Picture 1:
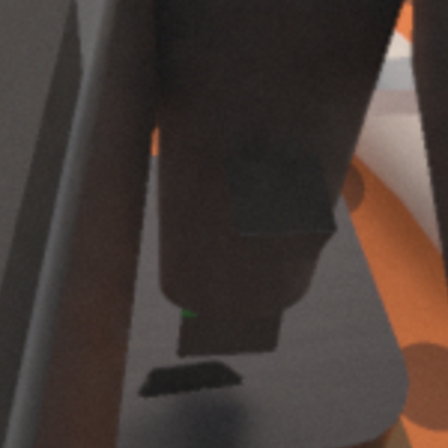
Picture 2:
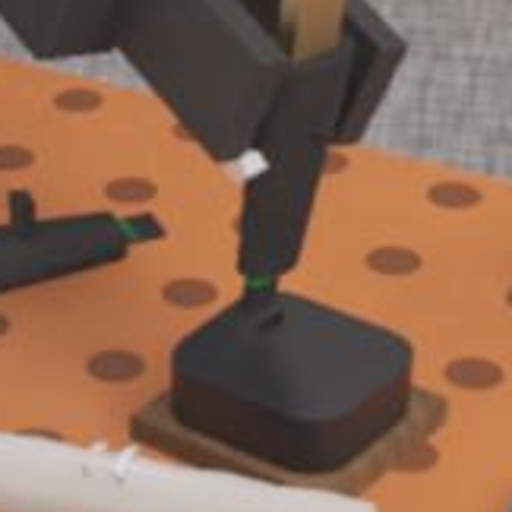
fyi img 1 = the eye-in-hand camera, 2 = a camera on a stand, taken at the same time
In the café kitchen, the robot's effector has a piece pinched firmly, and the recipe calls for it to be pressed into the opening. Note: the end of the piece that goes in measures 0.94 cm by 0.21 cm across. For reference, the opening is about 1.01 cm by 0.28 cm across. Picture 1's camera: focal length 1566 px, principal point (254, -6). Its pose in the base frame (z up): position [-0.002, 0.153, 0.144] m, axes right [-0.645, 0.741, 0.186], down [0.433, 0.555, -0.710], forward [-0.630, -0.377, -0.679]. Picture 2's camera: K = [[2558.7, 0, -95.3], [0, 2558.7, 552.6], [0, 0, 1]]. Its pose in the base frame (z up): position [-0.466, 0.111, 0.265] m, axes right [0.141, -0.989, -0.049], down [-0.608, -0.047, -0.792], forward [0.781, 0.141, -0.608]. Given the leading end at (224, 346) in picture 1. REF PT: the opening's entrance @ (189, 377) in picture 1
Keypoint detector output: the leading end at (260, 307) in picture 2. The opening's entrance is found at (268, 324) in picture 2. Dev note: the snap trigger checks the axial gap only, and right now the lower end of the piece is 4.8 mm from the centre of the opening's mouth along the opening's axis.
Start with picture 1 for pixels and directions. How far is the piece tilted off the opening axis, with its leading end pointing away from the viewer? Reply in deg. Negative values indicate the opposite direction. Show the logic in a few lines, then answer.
If it were straight, the piece would be seen about 35° from end-on
It's seen about 38° from end-on
Its tail end leans 38 - 35 = 3° away from the viewer, so its leading end points toward the viewer
Final answer: -3

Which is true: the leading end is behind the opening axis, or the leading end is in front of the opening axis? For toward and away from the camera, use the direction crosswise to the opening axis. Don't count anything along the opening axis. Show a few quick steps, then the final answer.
Picture 1: leading end at (224, 346), opening at (189, 377)
Picture 2: leading end at (260, 307), opening at (268, 324)
Let g be the gap along the axis, d the offset away from picture 1's camera, and s the offset to the right in picture 1
s ≈ 2.3 mm
In picture 1 it looks 3.6 mm out along the axis: 0.55 g + 0.84 d - 0.01 s = 3.6
In picture 2 it looks 2.9 mm out along the axis: 0.84 g - 0.48 d - 0.25 s = 2.9
Solving: g = 4.8 mm, d = 1.2 mm
Final answer: behind

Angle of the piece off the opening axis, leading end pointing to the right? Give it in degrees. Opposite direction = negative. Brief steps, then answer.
Leading end at (224, 346)
30 mm back along its center line: (261, 111)
If it were straight, that would be at (290, 136)
The difference has a component of 34.3 px to the left
At about 12.51 px/mm, that's 34.3 / 12.51 = 2.7 mm
Its tail end leans asin(2.7 / 30) = 5° that way, so its leading end points to the right
Final answer: 5

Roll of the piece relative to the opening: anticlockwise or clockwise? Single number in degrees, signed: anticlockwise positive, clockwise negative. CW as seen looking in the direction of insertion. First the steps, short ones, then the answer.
Across its leading end, its midline runs from (176, 349) to (273, 344)
Matched to the opening, that would run from (177, 354) to (271, 339)
So it's rolled about 7° clockwise
Final answer: -7
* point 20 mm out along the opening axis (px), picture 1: (226, 250)
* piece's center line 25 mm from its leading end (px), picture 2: (281, 185)
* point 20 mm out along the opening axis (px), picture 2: (272, 226)
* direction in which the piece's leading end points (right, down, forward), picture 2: [-0.06, 0.78, 0.63]
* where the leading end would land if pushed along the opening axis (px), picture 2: (259, 330)
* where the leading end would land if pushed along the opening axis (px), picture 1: (216, 374)

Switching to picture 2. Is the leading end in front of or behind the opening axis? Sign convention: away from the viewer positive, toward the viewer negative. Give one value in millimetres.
-2.1

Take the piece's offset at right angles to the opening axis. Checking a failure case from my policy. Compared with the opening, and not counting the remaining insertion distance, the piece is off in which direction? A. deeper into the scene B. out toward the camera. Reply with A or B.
B
